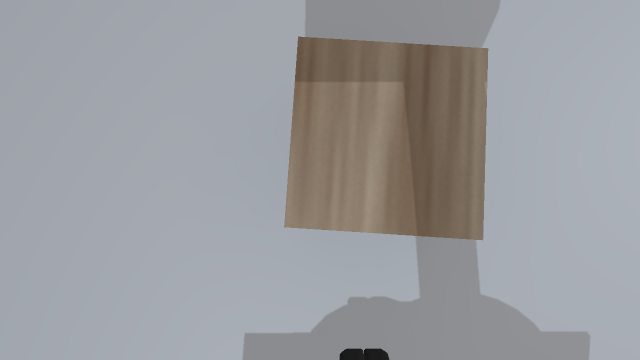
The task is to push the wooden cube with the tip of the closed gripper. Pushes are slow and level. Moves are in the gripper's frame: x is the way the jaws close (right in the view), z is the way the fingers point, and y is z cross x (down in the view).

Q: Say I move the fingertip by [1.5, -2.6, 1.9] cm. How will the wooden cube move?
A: It slides, and turns counterclockwise by about 10° (seen from above).
